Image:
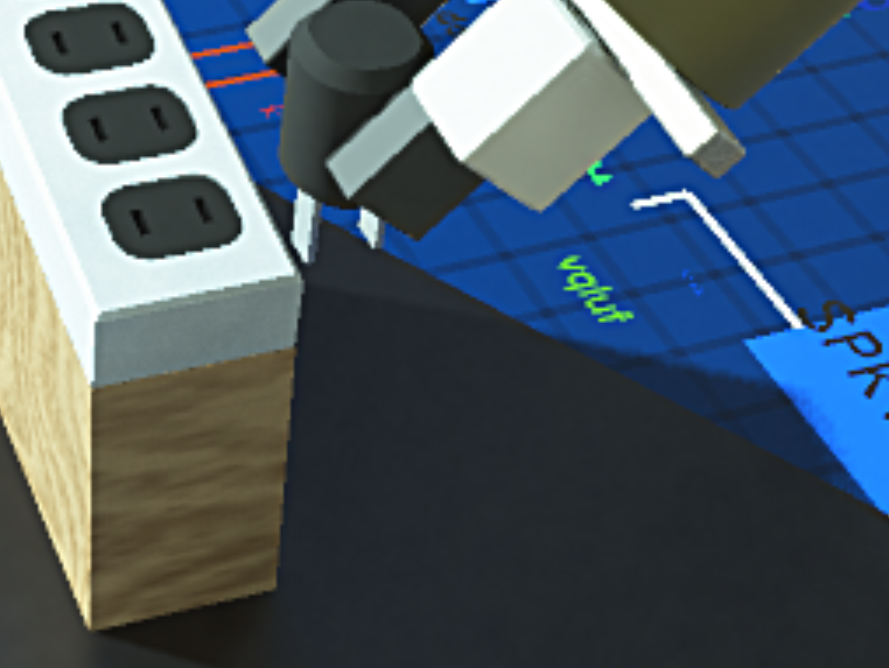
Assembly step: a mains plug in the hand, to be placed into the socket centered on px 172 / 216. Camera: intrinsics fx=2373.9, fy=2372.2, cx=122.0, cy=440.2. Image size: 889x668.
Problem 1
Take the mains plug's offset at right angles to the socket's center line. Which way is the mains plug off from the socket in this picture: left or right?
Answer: right
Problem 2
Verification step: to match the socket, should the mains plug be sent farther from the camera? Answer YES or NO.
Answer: YES
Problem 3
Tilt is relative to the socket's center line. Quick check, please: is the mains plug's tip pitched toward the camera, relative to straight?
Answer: Yes
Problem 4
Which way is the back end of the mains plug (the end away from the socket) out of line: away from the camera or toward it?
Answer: Away from the camera
